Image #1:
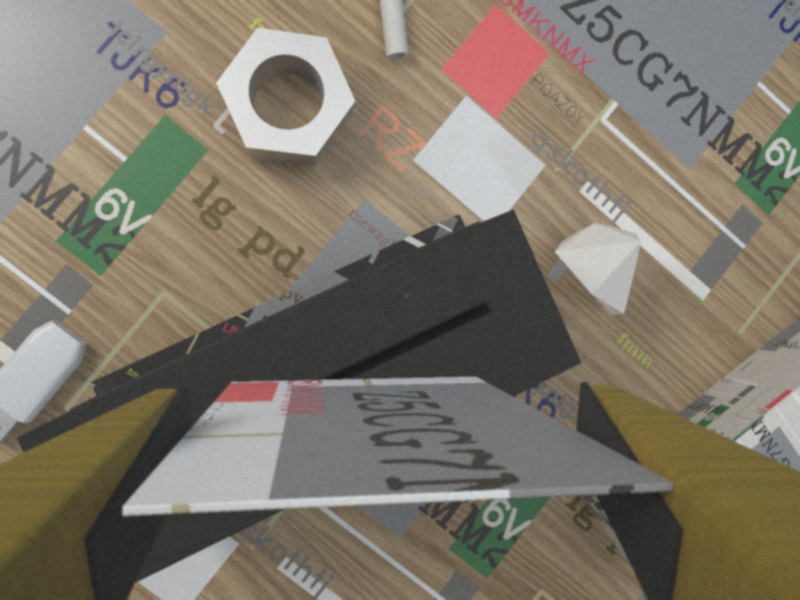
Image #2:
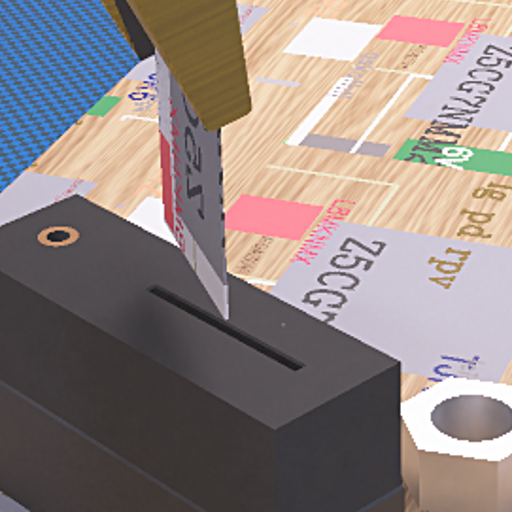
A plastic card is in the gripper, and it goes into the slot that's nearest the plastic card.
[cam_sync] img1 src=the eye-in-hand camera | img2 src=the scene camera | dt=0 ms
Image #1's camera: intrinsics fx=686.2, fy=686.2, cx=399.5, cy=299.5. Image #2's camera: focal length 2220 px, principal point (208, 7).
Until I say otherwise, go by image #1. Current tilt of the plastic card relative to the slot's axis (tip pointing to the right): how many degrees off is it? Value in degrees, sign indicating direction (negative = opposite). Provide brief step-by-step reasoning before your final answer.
Tip at (356, 381)
50 mm back along its center line: (377, 425)
If it were straight, that would be at (377, 425)
The difference has a component of 0.0 px to the right
At about 6.68 px/mm, that's 0.0 / 6.68 = 0.0 mm
Its tail end leans asin(0.0 / 50) = 0° that way
=> 0

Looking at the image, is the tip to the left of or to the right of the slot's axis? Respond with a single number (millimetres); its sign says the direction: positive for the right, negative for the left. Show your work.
Tip at (356, 381), slot at (386, 355)
Gap along the axis ≈ 12.9 mm
Pushed straight in, it lands at (353, 374)
Its miss has a component of 33.9 px to the left
Scale that way ≈ 4.14 px/mm
Offset = 33.9 / 4.14 = 8.2 mm
=> -8.2

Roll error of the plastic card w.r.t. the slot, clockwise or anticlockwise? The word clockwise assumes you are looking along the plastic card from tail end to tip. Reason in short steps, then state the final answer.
Across its tip, its midline runs from (238, 383) to (469, 378)
Matched to the slot, that would run from (249, 432) to (459, 332)
So it's rolled about 24° clockwise
=> clockwise

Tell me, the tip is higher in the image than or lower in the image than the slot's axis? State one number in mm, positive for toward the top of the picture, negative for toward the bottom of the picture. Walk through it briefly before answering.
Tip at (356, 381), slot at (386, 355)
Gap along the axis ≈ 12.9 mm
Pushed straight in, it lands at (353, 374)
Its miss has a component of 18.1 px toward the bottom of the picture
Scale that way ≈ 4.15 px/mm
Offset = 18.1 / 4.15 = 4.4 mm
=> -4.4
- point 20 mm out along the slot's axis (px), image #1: (397, 364)
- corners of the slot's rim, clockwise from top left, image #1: (278, 401), (487, 301), (491, 312), (283, 411)
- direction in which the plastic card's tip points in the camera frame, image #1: [-0.13, -0.02, 0.99]
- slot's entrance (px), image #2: (222, 325)
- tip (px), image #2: (194, 269)
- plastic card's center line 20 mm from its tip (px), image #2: (191, 198)
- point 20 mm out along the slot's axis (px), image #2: (219, 256)
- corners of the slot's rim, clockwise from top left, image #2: (147, 289), (155, 285), (303, 365), (295, 369)
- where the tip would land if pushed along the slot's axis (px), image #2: (197, 313)
